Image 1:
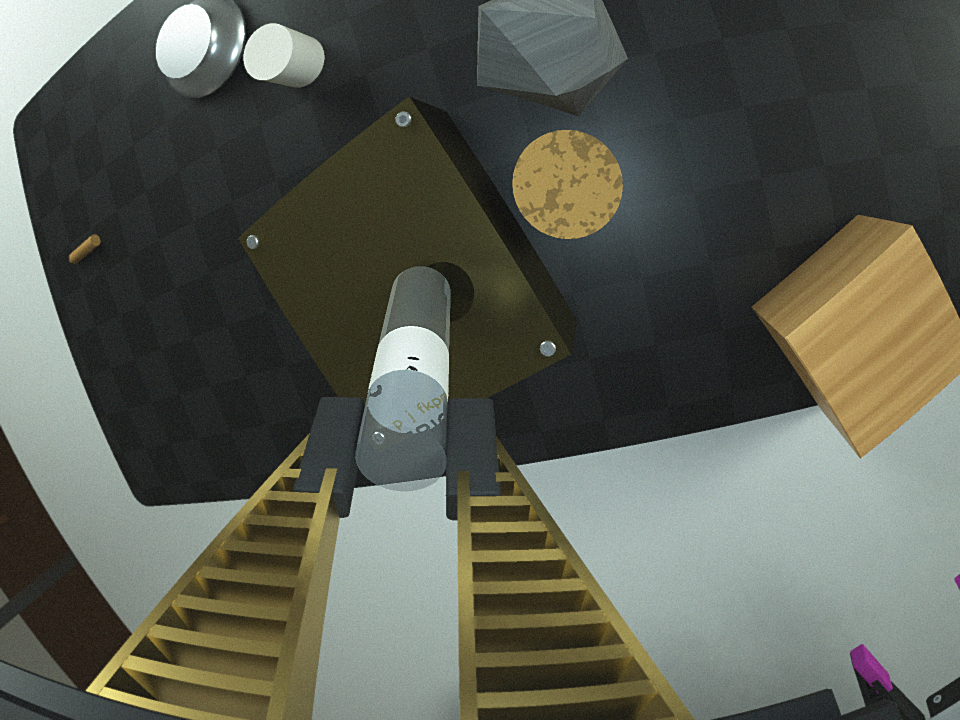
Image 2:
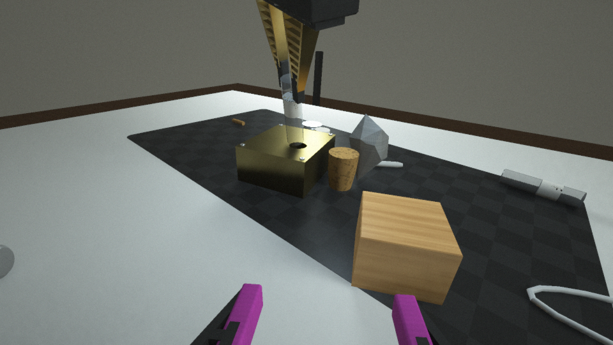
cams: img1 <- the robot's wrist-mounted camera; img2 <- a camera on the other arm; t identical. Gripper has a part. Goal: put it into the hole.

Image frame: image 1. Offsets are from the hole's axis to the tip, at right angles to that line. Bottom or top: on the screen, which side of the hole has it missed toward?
top
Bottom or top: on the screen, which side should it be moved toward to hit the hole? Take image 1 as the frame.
bottom
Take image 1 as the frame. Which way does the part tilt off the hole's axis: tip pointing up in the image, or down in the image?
Up
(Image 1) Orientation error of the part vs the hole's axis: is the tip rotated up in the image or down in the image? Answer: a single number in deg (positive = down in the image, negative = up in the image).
-15
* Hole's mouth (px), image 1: (444, 292)
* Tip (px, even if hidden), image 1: (421, 291)
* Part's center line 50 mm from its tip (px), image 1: (409, 383)
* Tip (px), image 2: (295, 140)
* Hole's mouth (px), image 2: (298, 145)
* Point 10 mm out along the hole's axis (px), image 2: (298, 137)
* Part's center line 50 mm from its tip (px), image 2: (292, 103)
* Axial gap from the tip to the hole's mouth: 3.2 mm
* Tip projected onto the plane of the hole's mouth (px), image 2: (295, 143)
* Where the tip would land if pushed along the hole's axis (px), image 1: (424, 289)
